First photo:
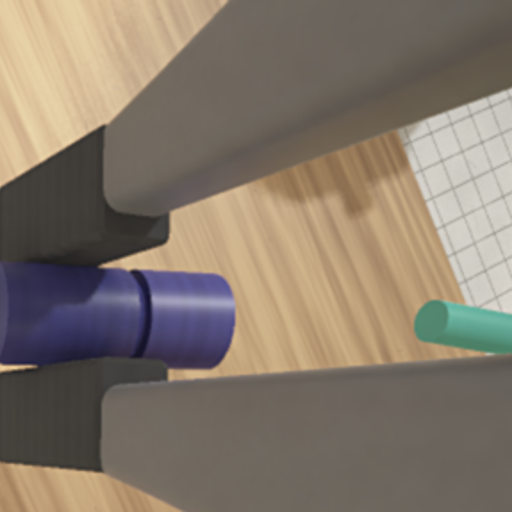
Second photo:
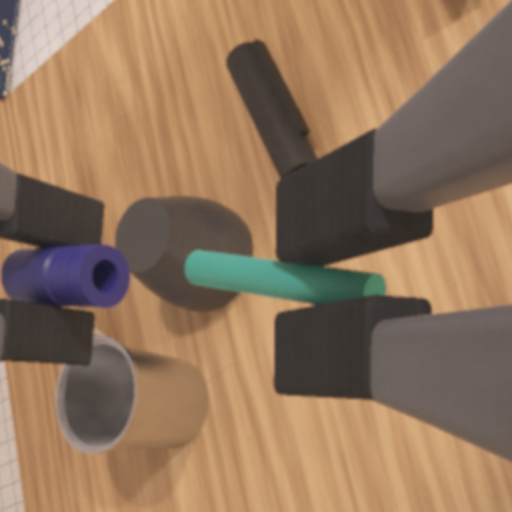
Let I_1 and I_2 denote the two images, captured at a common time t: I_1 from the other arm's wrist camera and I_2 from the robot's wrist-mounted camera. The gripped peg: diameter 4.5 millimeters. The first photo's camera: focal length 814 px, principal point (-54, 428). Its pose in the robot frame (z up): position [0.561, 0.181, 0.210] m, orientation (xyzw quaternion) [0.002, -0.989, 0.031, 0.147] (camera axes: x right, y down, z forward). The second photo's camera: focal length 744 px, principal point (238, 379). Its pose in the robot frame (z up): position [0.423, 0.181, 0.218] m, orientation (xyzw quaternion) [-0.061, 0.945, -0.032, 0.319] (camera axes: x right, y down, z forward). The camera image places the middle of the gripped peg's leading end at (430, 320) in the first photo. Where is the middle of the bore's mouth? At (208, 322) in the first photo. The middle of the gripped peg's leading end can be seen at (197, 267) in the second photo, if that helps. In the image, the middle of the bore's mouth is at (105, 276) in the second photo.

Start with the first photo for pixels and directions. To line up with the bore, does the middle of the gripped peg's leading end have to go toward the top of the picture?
no
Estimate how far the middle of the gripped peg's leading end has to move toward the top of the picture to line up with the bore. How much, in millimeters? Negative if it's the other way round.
-1.1
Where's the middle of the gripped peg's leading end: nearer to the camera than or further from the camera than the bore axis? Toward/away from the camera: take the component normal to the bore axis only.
nearer
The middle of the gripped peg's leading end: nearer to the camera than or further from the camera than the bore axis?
nearer
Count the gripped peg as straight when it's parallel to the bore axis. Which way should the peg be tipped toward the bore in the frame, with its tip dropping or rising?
dropping
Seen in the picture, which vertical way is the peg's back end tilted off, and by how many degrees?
Down, 7°
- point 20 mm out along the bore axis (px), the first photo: (378, 329)
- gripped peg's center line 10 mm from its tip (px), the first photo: (508, 335)
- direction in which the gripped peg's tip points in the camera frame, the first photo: [-0.97, -0.12, -0.22]
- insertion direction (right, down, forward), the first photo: [-0.98, -0.01, -0.22]
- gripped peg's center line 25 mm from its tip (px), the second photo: (355, 291)
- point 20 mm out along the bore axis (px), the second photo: (195, 275)
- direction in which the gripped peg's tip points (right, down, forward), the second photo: [-0.73, -0.20, 0.65]
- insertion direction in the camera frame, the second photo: [-0.74, -0.09, 0.67]
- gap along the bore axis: 23.5 mm
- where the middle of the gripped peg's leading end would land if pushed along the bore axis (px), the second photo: (88, 269)
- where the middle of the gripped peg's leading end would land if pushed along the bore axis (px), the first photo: (226, 312)
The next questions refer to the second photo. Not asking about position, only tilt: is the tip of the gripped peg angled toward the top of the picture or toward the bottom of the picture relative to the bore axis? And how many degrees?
up, 7°
